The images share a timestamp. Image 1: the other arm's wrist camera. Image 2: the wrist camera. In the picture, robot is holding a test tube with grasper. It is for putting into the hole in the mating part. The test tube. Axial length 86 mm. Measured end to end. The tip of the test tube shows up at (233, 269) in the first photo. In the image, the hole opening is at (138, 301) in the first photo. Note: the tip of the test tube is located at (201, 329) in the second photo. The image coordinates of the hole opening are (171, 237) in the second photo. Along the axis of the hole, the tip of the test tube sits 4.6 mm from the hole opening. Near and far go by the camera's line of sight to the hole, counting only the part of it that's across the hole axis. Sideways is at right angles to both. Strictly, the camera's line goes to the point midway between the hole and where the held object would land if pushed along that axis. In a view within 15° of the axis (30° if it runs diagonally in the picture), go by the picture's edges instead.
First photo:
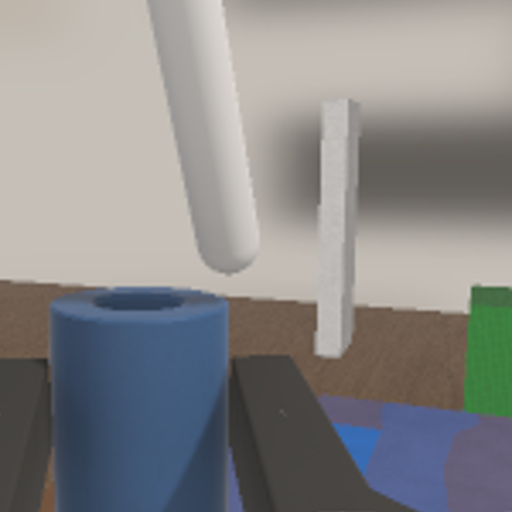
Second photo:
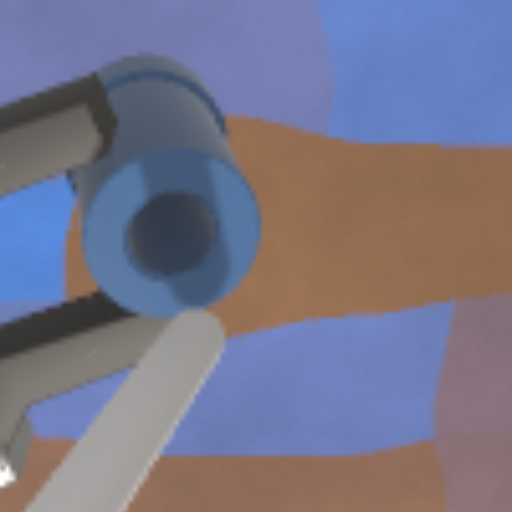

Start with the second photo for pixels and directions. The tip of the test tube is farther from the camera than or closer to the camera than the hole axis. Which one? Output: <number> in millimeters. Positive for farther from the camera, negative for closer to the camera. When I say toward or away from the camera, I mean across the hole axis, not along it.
13.3

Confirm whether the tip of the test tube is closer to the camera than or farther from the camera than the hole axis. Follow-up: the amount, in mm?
13.3 mm farther

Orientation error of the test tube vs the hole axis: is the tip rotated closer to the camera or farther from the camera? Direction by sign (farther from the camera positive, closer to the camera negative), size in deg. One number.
11

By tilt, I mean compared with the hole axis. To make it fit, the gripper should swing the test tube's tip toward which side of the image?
Left
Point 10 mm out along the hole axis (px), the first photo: (138, 231)
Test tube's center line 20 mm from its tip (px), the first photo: (208, 133)
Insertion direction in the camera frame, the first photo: [0.01, 0.99, 0.15]
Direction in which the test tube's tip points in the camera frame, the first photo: [0.22, 0.87, 0.45]
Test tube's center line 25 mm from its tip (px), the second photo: (154, 397)
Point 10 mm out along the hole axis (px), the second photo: (179, 263)
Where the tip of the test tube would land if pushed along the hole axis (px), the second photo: (197, 316)
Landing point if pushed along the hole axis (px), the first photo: (232, 301)

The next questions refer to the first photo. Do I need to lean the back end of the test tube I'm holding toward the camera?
No.
